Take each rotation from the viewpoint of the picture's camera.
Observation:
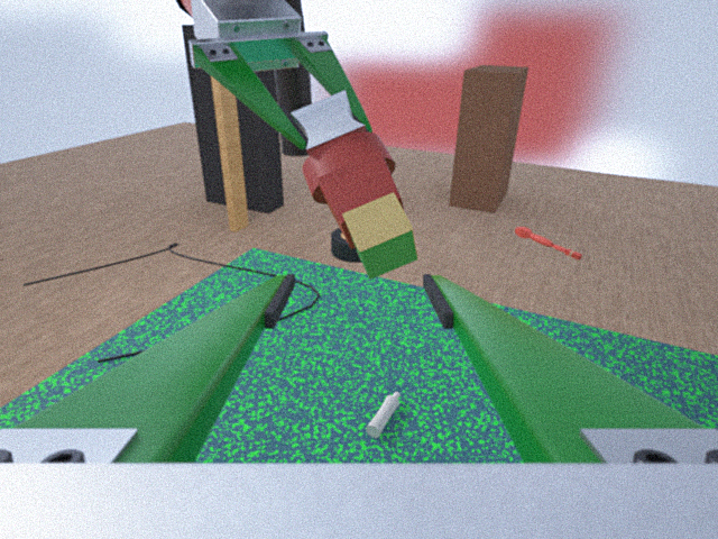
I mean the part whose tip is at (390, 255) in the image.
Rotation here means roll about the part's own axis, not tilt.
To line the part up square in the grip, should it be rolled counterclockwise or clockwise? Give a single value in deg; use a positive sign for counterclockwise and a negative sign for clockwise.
-23
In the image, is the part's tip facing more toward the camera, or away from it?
toward
